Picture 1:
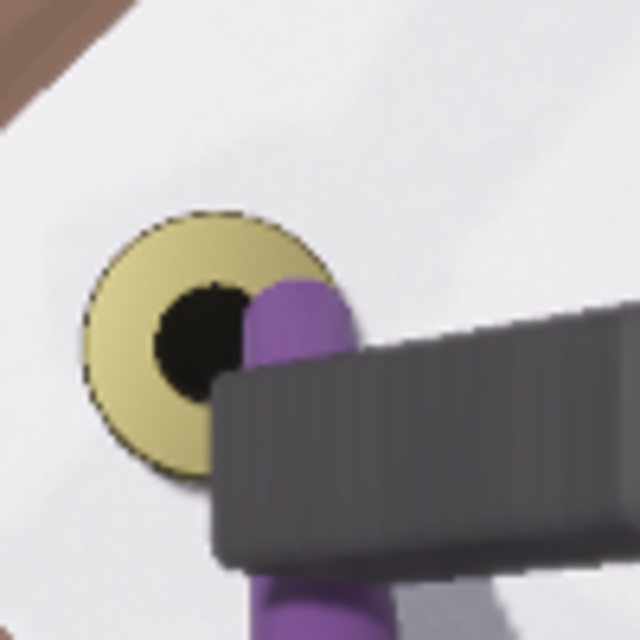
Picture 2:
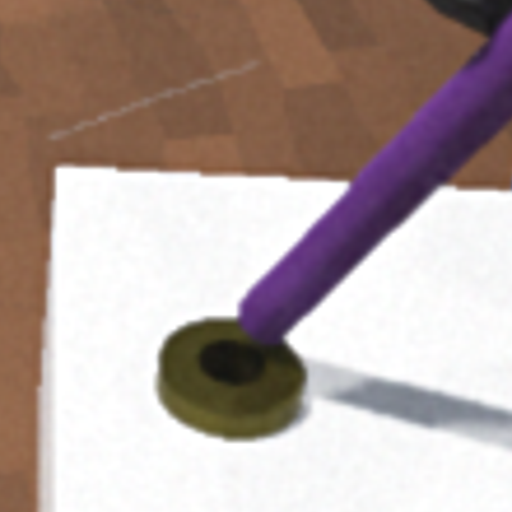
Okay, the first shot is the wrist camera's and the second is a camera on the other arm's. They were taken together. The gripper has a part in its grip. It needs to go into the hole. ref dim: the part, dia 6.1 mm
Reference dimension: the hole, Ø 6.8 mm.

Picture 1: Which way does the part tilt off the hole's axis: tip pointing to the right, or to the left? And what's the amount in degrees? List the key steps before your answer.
Tip at (299, 333)
30 mm back along its center line: (315, 529)
If it were straight, that would be at (278, 217)
The difference has a component of 34.9 px to the right
At about 23.02 px/mm, that's 34.9 / 23.02 = 1.5 mm
Its rear end leans asin(1.5 / 30) = 3° that way, so its tip points to the left
Final answer: Left, 3°
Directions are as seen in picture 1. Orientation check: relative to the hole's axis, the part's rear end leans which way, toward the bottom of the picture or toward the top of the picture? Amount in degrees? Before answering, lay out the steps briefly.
Tip at (299, 333)
30 mm back along its center line: (315, 529)
If it were straight, that would be at (278, 217)
The difference has a component of 301.1 px toward the bottom of the picture
At about 23.02 px/mm, that's 301.1 / 23.02 = 13.1 mm
Its rear end leans asin(13.1 / 30) = 26° that way, so its tip points toward the top of the picture
Final answer: Down, 26°
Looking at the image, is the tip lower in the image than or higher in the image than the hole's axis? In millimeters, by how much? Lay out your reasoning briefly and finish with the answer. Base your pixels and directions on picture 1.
Tip at (299, 333), hole at (216, 345)
Gap along the axis ≈ 3.1 mm
Pushed straight in, it lands at (300, 342)
Its miss has a component of 2.9 px toward the top of the picture
Scale that way ≈ 18.55 px/mm
Offset = 2.9 / 18.55 = 0.2 mm
Final answer: Higher, 0.2 mm
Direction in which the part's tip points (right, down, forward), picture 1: [-0.05, -0.44, 0.90]
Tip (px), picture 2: (263, 318)
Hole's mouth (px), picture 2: (231, 362)
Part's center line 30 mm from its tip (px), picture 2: (428, 151)
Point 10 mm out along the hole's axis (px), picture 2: (243, 284)
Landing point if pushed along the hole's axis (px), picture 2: (259, 341)
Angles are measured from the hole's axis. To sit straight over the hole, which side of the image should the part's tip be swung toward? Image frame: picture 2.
Right
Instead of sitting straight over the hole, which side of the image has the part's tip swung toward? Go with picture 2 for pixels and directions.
Left
